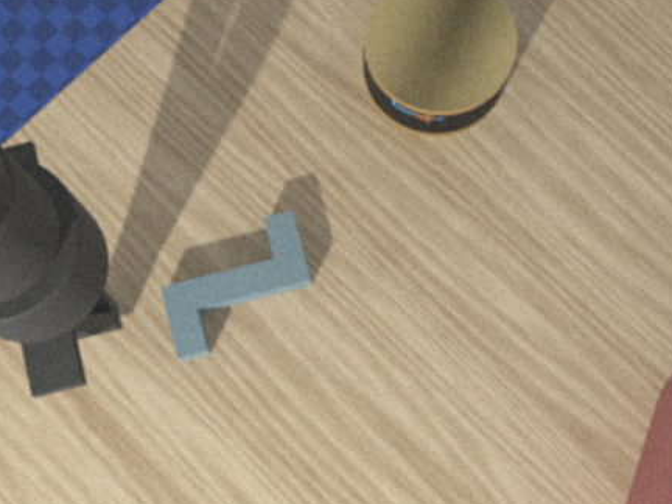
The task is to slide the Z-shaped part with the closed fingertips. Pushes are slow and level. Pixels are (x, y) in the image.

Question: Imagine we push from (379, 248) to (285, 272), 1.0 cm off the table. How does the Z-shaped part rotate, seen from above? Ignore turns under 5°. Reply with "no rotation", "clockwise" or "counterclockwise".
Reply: no rotation
